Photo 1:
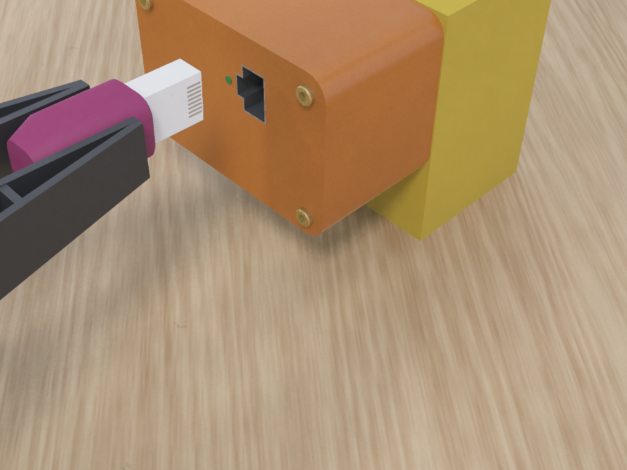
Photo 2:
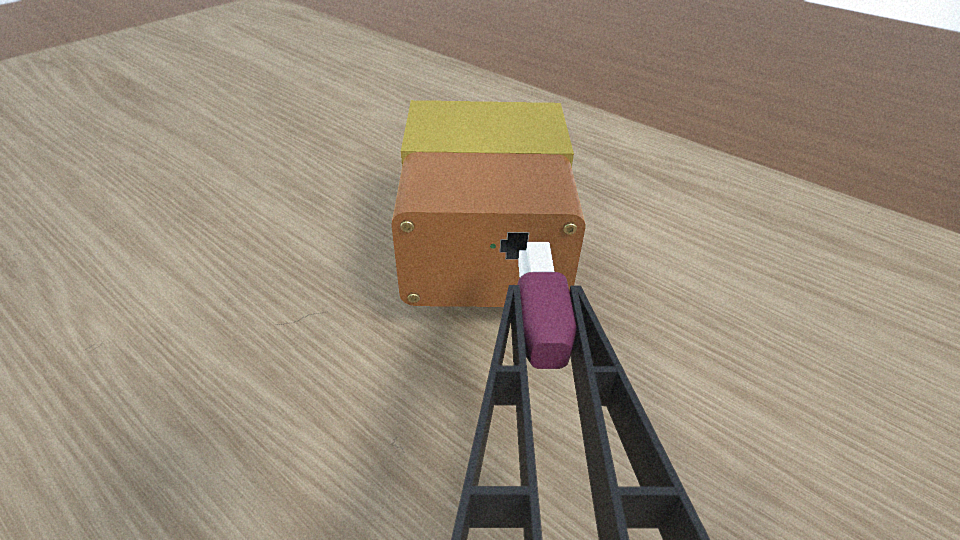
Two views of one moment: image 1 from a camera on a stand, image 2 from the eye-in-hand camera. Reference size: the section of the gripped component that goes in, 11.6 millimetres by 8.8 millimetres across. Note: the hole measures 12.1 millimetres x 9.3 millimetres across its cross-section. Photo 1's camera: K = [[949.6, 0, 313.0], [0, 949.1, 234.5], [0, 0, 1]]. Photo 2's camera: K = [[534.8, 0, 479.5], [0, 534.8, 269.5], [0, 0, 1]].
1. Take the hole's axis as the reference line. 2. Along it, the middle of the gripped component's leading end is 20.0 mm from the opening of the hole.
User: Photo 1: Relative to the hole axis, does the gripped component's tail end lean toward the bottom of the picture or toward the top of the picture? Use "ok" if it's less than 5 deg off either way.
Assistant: ok
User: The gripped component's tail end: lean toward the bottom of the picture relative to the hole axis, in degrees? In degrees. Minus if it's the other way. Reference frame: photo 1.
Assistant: -1
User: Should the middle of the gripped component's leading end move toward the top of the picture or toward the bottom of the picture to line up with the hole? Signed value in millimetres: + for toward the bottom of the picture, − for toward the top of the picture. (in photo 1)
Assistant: 7.1
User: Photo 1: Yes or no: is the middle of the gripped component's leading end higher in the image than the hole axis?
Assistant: yes
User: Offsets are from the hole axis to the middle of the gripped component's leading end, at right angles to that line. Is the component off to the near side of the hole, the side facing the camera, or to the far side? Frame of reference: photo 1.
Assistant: near
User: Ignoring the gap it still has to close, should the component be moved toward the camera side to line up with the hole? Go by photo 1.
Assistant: No
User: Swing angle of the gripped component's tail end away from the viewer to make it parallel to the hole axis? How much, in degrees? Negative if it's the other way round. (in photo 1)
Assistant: 1
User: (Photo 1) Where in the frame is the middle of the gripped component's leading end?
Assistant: (192, 88)
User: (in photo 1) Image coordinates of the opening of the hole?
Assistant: (253, 94)
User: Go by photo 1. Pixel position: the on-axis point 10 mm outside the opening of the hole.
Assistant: (220, 112)
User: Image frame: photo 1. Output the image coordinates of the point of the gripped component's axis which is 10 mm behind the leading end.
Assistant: (154, 107)
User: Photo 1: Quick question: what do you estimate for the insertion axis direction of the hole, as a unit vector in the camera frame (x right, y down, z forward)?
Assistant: [0.71, -0.47, 0.52]
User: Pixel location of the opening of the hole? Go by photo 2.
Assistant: (517, 246)
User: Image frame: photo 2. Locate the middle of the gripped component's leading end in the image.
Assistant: (536, 256)
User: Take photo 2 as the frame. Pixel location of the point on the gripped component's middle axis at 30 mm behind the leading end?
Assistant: (546, 327)
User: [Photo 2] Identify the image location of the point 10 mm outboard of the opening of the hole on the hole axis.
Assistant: (518, 265)
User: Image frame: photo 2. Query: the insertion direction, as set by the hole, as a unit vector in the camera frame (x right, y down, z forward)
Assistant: [-0.01, -0.68, 0.73]
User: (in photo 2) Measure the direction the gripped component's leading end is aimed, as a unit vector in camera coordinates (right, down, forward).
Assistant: [-0.01, -0.66, 0.75]
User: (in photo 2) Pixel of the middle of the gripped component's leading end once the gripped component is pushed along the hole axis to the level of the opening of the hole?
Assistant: (531, 217)
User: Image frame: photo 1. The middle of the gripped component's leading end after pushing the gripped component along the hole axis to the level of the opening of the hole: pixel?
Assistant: (264, 52)
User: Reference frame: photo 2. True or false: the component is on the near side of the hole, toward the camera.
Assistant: True
